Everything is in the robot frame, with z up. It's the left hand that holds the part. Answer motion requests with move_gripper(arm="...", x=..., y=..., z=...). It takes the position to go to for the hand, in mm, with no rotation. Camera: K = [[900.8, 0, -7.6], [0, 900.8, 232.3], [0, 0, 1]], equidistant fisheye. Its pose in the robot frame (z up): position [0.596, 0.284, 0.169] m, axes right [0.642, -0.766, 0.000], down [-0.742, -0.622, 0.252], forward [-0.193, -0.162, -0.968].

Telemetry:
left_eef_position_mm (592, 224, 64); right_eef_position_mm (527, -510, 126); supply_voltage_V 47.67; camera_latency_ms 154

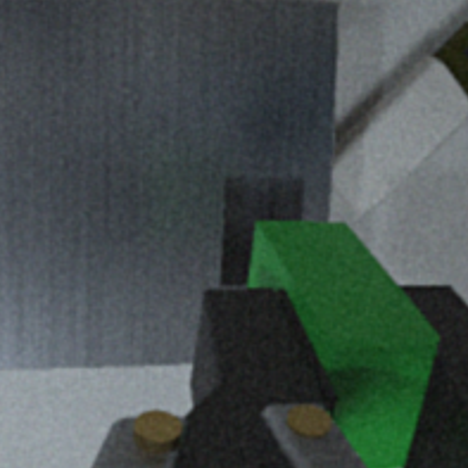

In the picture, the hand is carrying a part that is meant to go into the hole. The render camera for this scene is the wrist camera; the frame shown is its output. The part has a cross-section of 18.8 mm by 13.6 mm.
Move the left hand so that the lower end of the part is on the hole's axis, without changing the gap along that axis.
move_gripper(arm="left", x=594, y=221, z=64)
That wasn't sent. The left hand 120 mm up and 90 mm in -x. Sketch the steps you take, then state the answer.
Now at (592, 224, 64)
Move by (-90, 0, 120)
x: 592 - 90 = 502
y: 224 + 0 = 224
z: 64 + 120 = 184
Final answer: move_gripper(arm="left", x=502, y=224, z=184)
